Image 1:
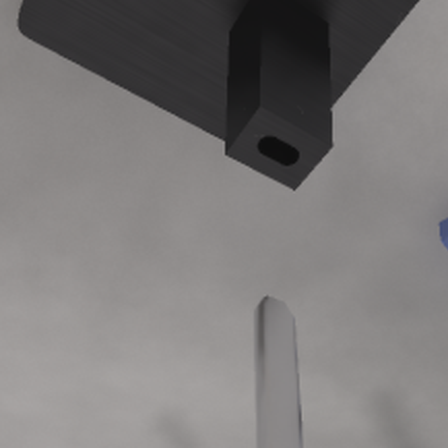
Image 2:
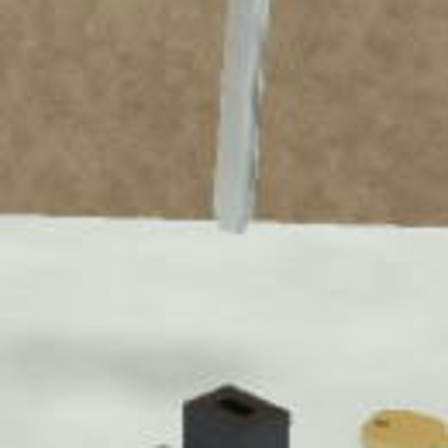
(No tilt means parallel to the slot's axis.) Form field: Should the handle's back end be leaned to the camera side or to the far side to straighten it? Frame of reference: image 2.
The back end should be leaned 10° to the camera side.

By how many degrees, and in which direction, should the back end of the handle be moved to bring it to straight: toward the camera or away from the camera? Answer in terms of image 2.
10°, toward the camera

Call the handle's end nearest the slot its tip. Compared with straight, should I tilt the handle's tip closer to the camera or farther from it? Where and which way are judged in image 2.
Farther from the camera.

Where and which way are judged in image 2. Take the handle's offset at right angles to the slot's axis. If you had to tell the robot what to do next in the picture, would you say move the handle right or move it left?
I'd say move it right.

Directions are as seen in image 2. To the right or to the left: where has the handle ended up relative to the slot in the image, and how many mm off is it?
To the left, 1.1 mm

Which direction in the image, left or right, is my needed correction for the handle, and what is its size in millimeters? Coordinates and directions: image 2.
Right, 1.1 mm

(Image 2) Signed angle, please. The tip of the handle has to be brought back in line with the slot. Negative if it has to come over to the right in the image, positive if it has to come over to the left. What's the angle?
-4°

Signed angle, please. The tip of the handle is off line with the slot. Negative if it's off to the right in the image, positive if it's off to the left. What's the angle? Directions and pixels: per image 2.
4°

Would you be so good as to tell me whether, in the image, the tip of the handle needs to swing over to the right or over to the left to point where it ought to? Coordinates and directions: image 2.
It needs to swing 4° over to the right.

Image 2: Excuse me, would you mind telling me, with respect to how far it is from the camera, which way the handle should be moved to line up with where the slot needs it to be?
Farther from the camera
